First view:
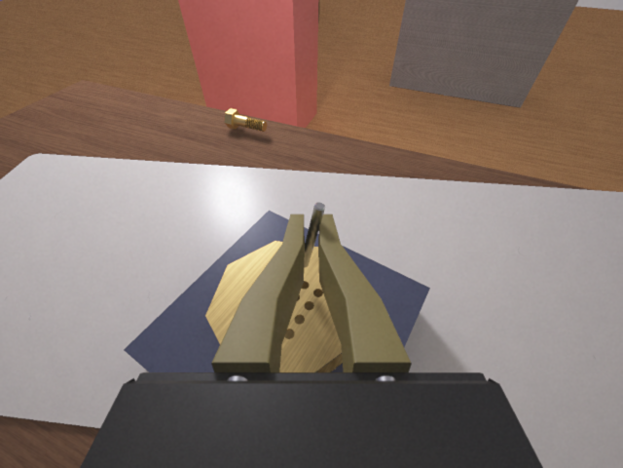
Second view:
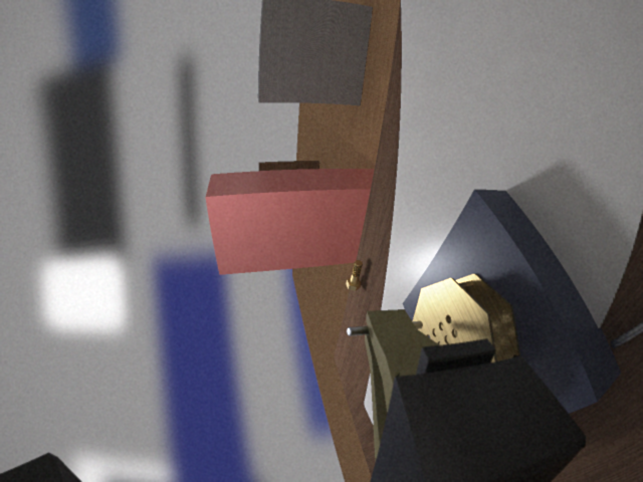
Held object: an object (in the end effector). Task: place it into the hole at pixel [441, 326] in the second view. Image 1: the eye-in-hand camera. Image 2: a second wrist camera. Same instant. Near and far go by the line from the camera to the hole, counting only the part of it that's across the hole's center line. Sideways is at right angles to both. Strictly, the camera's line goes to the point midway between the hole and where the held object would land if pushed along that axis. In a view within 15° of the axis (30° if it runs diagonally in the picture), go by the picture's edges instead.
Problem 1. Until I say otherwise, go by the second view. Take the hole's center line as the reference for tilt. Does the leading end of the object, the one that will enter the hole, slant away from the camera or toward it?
away

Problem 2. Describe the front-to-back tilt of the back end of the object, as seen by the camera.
Leaning toward the camera

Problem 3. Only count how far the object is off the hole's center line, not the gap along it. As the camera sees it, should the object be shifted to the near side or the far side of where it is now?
the near side

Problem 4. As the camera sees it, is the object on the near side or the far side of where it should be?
the far side

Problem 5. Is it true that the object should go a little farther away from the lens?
No

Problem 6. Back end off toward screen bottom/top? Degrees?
Toward screen top, 5°

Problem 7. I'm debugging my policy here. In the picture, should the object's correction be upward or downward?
Downward
